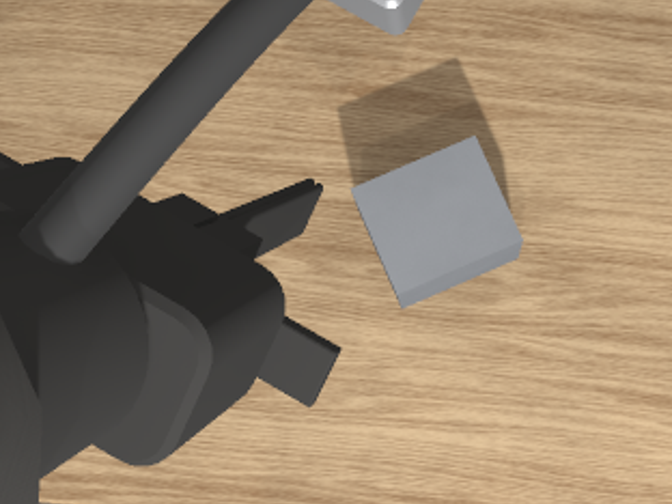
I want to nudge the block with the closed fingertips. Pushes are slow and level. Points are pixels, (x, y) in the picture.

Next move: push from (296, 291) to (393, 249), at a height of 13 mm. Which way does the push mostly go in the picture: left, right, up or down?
right

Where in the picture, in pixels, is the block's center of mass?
(437, 225)

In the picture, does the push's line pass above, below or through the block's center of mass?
Through it

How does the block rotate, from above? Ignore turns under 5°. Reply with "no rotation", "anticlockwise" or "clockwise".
no rotation
